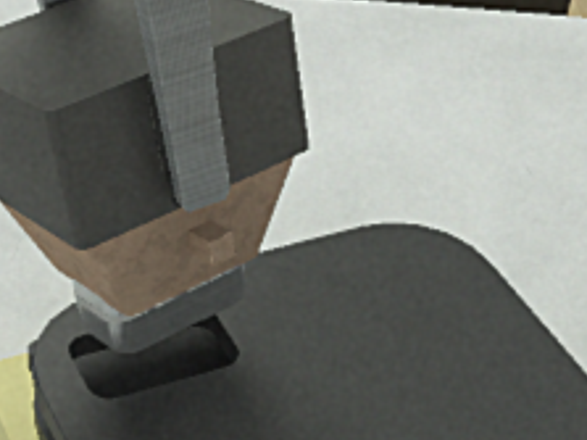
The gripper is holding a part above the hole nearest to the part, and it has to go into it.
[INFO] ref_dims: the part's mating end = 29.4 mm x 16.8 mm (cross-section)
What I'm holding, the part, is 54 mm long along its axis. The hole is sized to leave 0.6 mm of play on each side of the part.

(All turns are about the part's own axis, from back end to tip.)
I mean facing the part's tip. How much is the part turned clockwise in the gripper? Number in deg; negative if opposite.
8.9
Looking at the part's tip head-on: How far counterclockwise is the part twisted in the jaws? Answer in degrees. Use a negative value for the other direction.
-8.9
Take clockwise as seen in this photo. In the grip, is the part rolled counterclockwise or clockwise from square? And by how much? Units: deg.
8.9° counterclockwise
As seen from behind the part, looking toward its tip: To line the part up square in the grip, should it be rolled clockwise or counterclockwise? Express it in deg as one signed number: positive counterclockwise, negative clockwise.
-8.9
